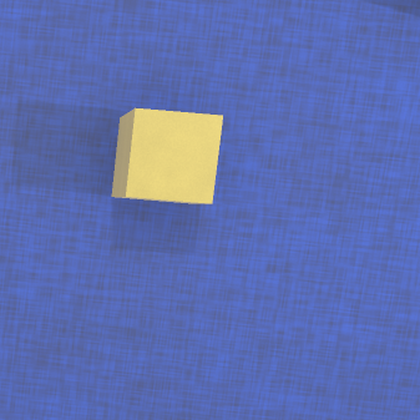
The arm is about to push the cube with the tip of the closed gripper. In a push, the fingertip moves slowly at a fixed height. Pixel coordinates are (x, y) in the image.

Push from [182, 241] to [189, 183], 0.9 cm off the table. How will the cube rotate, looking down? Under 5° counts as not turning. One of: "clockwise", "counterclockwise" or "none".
counterclockwise
